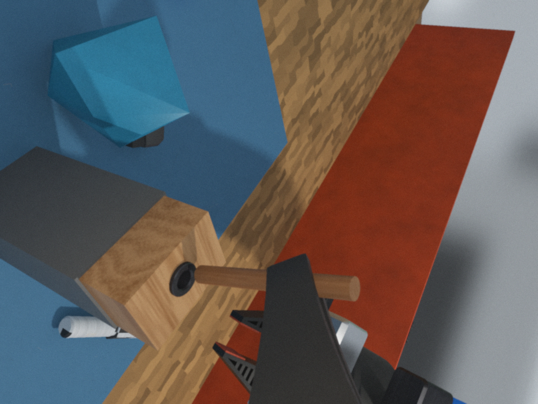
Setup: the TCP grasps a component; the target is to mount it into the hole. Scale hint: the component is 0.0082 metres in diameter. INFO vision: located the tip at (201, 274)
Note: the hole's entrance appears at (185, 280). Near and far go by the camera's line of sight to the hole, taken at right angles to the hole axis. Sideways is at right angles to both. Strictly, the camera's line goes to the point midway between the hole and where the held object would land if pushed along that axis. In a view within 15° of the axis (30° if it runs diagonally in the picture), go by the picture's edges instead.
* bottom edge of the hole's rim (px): (180, 289)
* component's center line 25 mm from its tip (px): (243, 278)
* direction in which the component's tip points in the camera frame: [-0.79, 0.05, 0.61]
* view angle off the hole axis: 56°
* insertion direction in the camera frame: [-0.85, -0.27, 0.45]
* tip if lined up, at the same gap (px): (191, 283)
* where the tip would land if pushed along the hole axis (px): (195, 271)
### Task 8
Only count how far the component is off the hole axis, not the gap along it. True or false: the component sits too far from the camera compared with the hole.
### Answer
True
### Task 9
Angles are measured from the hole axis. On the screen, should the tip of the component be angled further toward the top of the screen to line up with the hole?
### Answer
Yes
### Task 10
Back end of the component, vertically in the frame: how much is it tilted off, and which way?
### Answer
12°, up
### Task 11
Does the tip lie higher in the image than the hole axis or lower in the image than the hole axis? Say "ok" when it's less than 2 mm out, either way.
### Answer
higher
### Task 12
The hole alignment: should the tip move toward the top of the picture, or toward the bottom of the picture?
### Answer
down
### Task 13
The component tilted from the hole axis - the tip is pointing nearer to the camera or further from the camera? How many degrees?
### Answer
further, 17°
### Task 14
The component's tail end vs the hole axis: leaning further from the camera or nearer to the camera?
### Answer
nearer
